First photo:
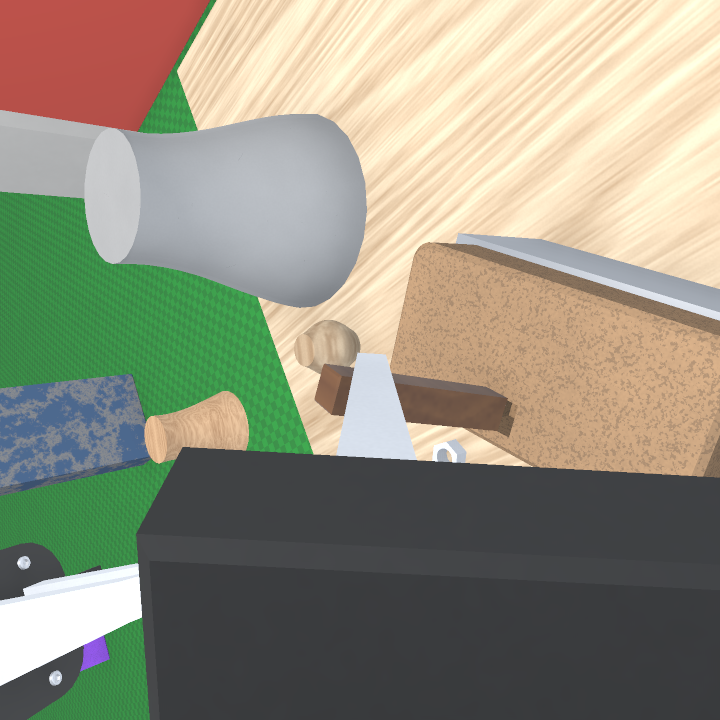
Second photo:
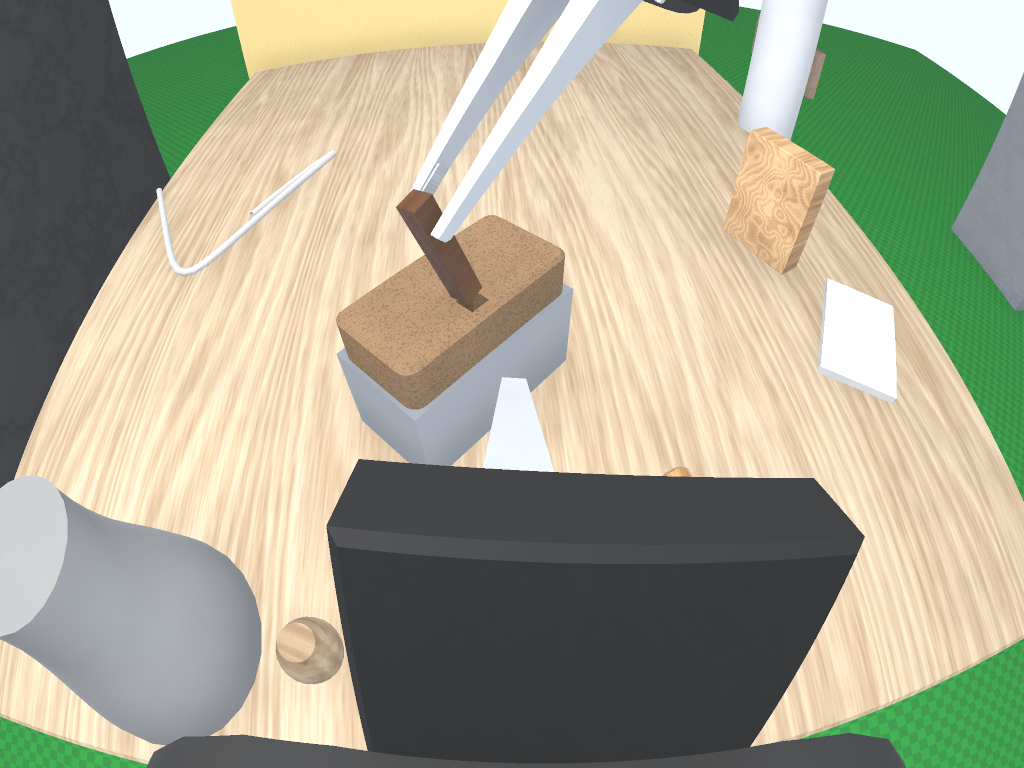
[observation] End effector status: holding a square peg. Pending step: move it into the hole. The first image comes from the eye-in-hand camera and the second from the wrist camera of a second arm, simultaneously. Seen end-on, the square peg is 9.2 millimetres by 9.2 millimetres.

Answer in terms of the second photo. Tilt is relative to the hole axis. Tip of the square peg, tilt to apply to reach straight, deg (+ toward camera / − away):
6°

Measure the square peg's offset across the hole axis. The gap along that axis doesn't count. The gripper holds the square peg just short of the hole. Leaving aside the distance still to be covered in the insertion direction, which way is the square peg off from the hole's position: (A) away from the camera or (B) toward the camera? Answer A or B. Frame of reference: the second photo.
A

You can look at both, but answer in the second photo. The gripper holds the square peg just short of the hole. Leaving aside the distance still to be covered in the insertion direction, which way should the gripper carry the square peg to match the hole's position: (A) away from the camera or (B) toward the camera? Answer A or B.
B

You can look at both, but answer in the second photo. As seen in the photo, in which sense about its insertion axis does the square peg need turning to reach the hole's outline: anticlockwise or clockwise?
clockwise

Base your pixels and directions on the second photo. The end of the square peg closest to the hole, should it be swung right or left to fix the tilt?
It should be swung left.

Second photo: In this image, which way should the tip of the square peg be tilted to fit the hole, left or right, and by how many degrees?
Left, 17 degrees

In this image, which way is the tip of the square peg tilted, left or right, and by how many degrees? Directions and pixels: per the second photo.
Right, 17 degrees

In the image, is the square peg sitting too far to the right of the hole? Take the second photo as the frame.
No

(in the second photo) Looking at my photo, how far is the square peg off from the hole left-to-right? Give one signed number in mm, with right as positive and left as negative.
-2 mm

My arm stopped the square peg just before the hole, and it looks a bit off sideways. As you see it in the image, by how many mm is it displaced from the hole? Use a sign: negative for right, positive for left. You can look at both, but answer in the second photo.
+2 mm
